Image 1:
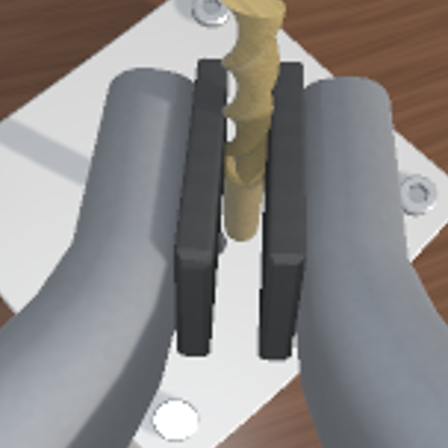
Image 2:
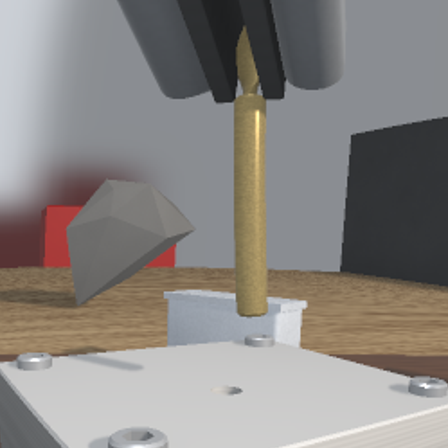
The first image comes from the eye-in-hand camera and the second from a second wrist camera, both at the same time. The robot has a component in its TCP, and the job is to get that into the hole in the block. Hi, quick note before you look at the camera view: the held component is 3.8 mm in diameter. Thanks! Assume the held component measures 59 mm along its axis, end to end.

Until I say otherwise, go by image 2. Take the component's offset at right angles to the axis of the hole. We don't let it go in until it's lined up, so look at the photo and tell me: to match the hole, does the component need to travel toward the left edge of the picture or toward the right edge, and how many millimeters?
Toward the left edge, 2.9 mm
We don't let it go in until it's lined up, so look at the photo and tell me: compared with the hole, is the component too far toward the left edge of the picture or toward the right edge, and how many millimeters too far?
Toward the right edge, 2.9 mm
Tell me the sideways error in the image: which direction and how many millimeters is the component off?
Right, 2.9 mm
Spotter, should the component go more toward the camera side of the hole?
No
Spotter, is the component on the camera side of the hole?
Yes
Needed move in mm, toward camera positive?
-0.8 mm
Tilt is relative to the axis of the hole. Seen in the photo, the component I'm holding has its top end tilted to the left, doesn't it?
Yes
